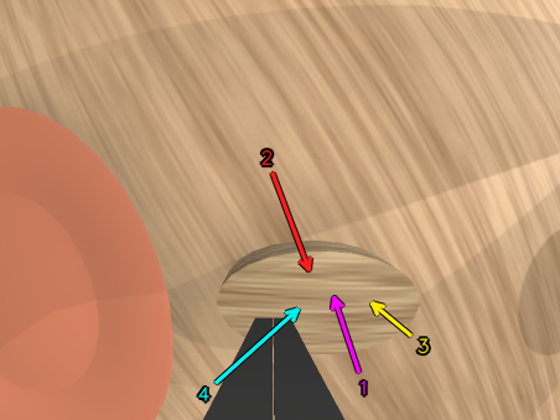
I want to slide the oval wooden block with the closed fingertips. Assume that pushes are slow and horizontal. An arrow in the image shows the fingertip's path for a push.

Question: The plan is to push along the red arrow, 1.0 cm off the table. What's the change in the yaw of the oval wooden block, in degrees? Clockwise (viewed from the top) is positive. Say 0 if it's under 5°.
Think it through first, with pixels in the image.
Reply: The push goes from [272, 173] to [308, 269].
In the image, it goes mostly down.
The center of mass is at [317, 294].
The push's line passes through the center of mass.
Pushing down, through the center of mass, slides it with almost no turn.
Answer: 0
